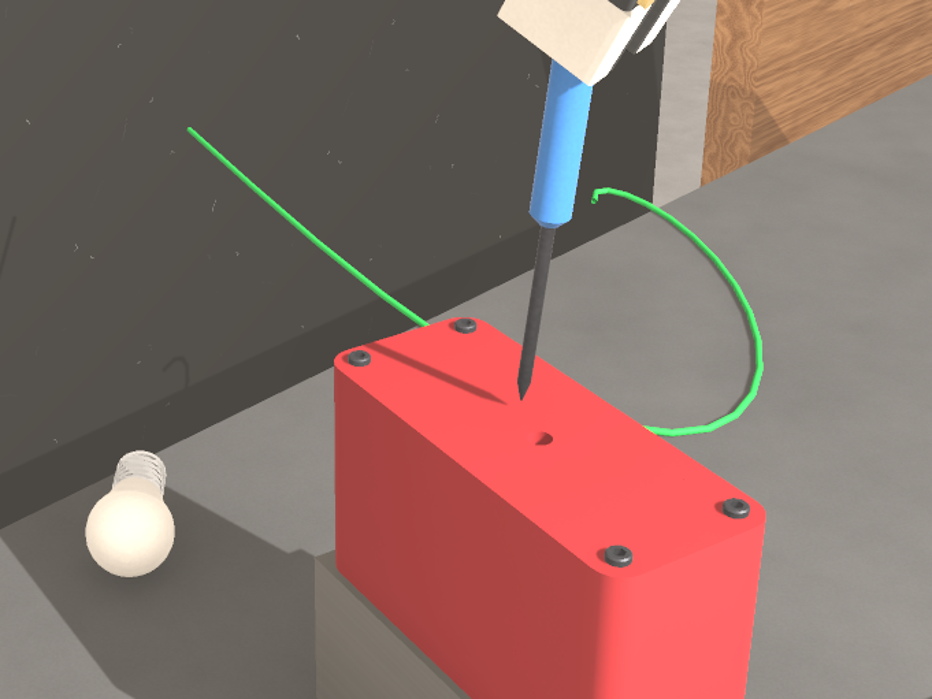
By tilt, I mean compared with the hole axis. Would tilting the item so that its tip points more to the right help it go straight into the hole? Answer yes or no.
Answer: yes
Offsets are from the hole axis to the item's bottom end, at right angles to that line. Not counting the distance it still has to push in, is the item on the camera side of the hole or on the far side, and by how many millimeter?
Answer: On the far side, 10.2 mm.
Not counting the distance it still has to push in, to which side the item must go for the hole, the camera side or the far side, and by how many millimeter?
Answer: To the camera side, 10.2 mm.
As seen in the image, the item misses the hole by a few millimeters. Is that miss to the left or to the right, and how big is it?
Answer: To the left, 3.9 mm
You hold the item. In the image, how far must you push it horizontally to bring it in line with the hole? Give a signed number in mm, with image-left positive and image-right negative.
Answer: -3.9 mm
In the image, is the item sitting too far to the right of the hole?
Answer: No
